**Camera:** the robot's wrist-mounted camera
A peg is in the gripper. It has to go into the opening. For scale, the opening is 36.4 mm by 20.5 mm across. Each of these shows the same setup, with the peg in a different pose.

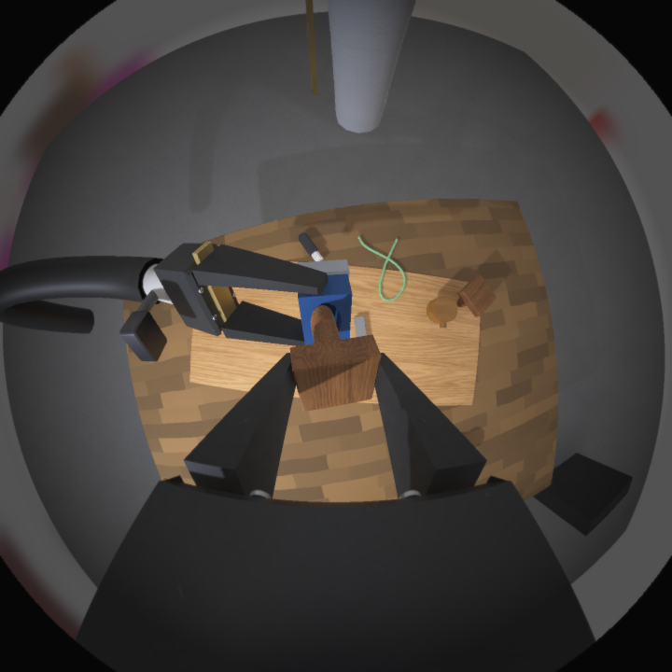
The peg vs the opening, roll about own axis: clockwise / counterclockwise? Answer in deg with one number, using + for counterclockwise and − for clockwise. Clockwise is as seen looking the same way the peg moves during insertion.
0
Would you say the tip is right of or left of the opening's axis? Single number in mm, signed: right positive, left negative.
-2.8
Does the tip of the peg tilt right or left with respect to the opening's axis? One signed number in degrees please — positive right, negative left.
-6
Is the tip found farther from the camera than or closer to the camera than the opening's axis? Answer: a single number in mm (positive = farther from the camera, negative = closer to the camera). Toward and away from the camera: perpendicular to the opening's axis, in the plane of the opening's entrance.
-3.0
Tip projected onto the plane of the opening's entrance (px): (322, 319)

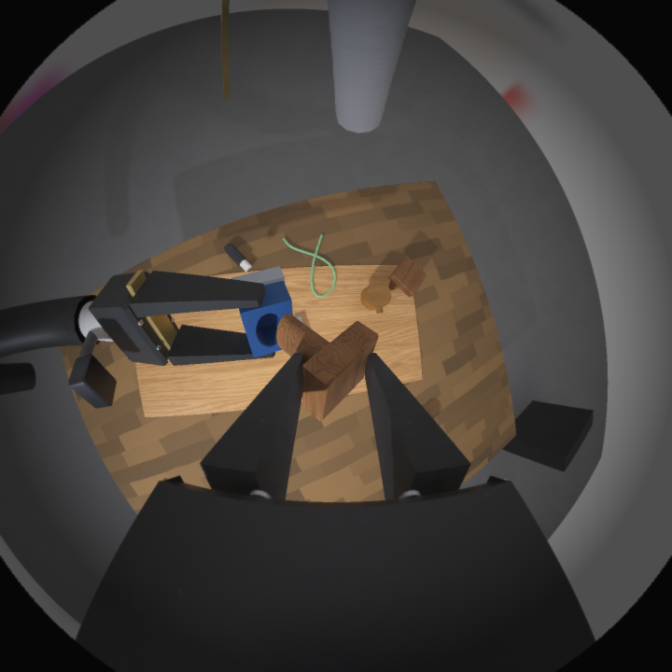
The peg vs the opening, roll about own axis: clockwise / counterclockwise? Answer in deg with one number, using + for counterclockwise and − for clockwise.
-4
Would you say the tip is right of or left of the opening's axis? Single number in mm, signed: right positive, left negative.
10.3
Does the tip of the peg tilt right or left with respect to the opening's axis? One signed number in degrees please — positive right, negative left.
-26
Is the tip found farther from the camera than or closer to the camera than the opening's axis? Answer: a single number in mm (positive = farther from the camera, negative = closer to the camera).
-9.7
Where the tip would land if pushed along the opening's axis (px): (281, 318)

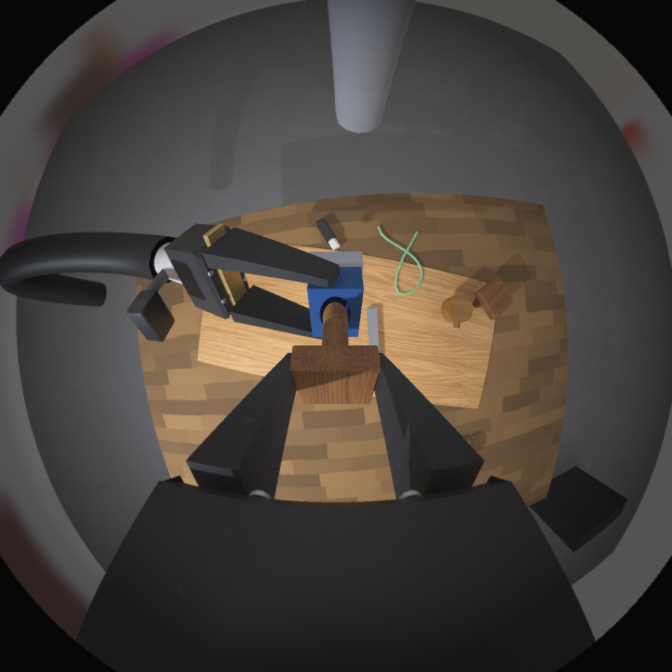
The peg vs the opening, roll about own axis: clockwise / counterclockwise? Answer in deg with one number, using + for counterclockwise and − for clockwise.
0
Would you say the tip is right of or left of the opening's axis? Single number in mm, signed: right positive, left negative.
0.0
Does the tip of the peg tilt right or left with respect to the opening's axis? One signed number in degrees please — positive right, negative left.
0
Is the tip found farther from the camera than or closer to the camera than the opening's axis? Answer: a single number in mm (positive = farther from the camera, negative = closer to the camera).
0.0
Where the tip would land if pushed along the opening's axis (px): (335, 315)

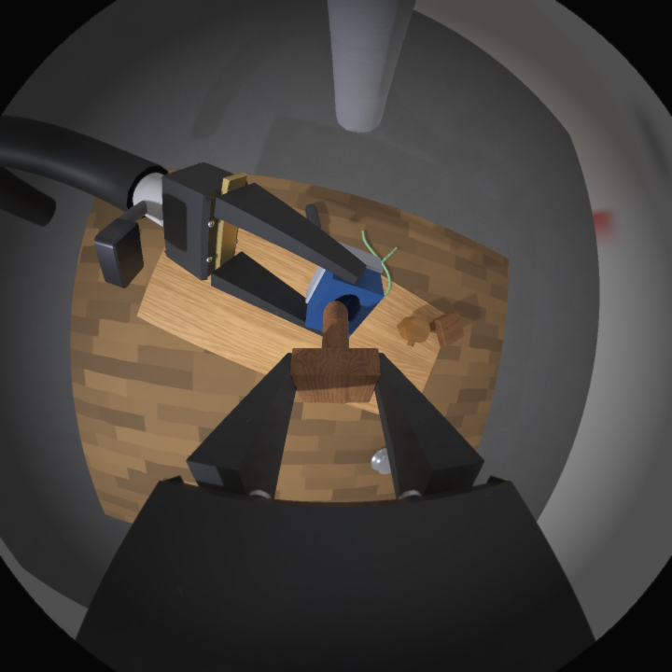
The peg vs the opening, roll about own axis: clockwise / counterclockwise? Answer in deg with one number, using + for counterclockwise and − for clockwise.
24
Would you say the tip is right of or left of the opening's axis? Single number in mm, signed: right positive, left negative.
-4.5
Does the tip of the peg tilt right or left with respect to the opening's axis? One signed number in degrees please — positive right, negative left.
0
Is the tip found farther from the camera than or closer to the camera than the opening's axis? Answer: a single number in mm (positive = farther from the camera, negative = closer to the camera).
3.3
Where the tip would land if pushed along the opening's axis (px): (335, 315)

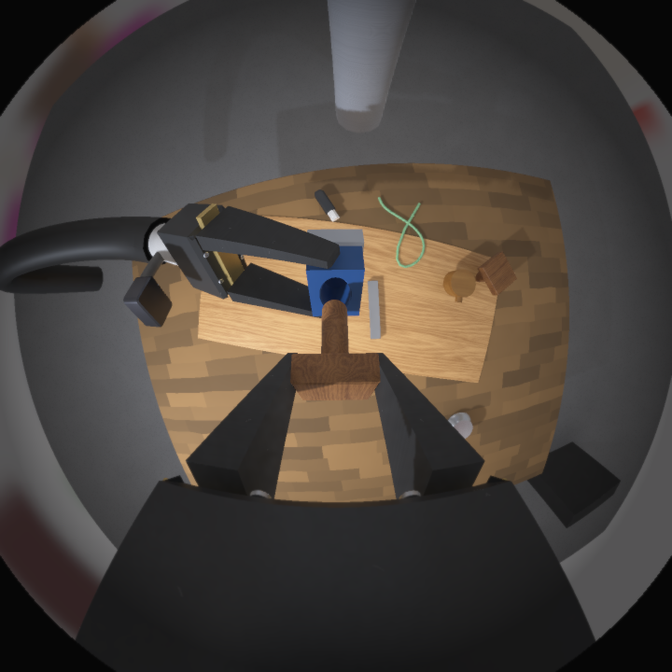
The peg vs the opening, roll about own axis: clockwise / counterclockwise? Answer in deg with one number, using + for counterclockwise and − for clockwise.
-1
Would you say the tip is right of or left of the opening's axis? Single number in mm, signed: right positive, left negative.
-0.9
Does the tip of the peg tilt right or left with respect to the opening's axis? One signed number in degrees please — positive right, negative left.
0
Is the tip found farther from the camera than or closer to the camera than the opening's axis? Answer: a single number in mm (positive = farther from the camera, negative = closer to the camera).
4.1
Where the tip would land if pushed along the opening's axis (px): (334, 299)

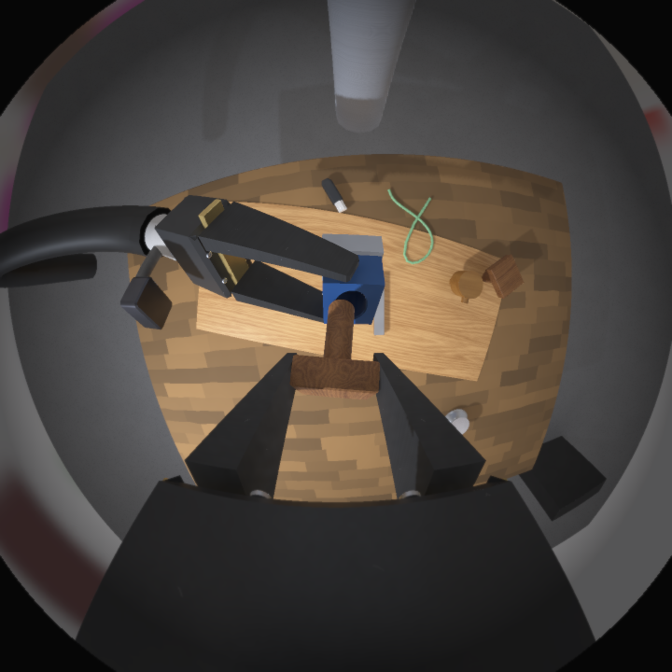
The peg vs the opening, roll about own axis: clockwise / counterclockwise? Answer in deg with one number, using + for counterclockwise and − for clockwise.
1
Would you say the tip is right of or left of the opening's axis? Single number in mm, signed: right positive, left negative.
-6.1
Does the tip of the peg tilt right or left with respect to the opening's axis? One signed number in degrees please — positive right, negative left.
5
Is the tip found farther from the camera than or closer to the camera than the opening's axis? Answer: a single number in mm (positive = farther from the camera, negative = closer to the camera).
2.4
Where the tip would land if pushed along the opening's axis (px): (341, 308)

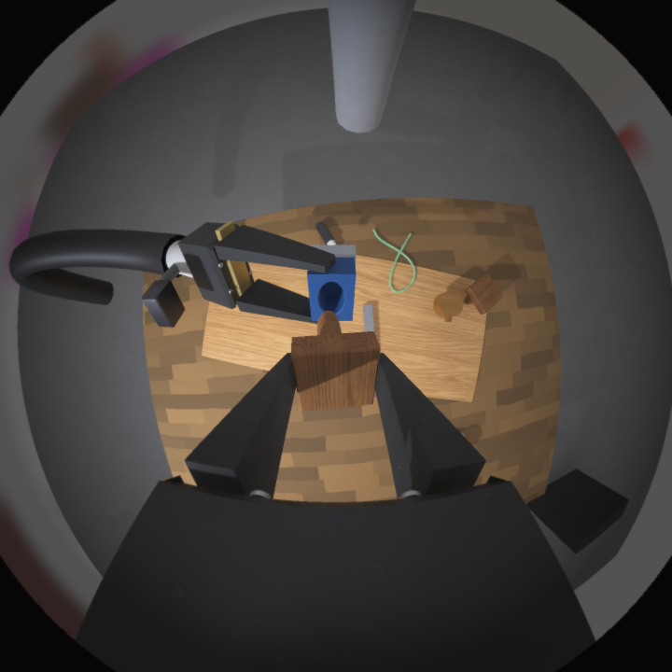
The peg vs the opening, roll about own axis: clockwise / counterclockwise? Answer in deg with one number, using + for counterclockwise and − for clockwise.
0
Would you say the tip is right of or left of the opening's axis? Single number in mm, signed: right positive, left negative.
-2.0
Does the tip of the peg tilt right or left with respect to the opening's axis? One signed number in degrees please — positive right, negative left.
-6
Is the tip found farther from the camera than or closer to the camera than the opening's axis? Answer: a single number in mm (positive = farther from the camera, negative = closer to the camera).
3.2
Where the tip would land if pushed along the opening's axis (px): (329, 302)

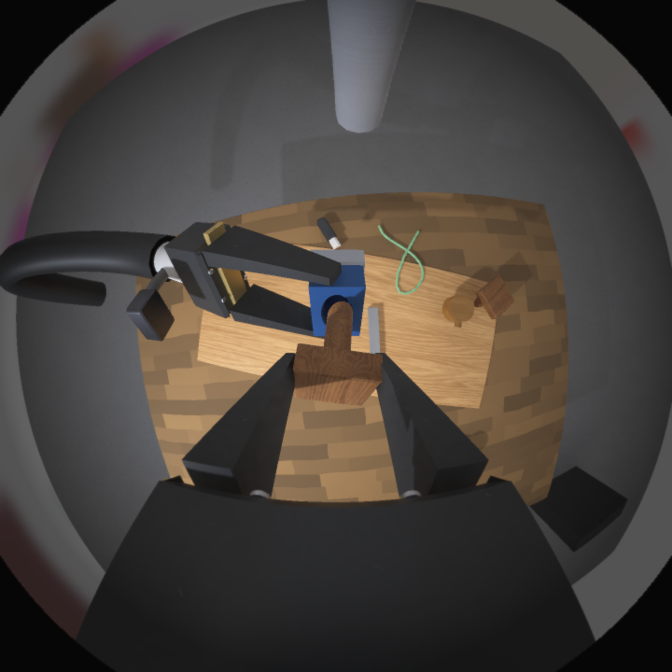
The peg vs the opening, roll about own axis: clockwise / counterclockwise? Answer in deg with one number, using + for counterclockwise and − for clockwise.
-8
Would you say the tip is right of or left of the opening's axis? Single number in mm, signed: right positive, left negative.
2.1
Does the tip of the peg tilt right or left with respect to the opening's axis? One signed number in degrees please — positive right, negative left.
5
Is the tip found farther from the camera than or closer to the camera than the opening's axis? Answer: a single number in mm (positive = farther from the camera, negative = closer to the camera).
-0.6
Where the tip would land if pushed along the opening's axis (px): (339, 313)
